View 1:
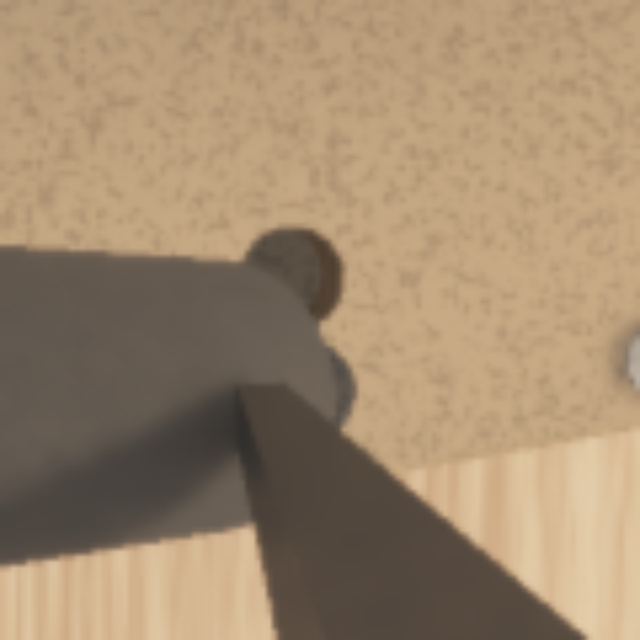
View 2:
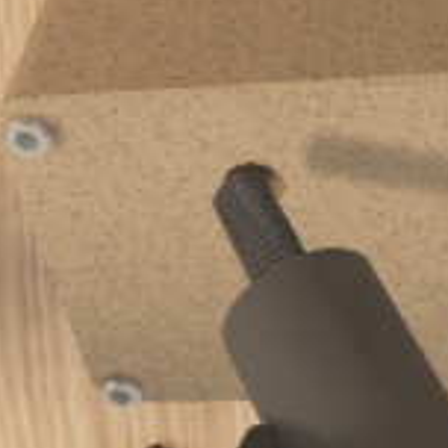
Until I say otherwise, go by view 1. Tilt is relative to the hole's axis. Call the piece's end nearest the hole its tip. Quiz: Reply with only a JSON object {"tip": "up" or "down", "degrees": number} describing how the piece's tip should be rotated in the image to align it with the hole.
{"tip": "up", "degrees": 2}

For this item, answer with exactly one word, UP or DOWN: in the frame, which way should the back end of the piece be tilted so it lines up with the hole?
DOWN

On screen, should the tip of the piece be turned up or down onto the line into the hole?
up

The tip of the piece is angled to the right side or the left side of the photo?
It is angled to the right side.

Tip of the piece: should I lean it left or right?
Left.

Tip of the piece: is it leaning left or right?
Right.

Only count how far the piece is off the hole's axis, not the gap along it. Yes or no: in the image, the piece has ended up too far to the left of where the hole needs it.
No

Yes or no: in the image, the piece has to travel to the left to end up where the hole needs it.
Yes

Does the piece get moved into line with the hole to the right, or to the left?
left

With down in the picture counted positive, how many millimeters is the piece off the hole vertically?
8.7 mm
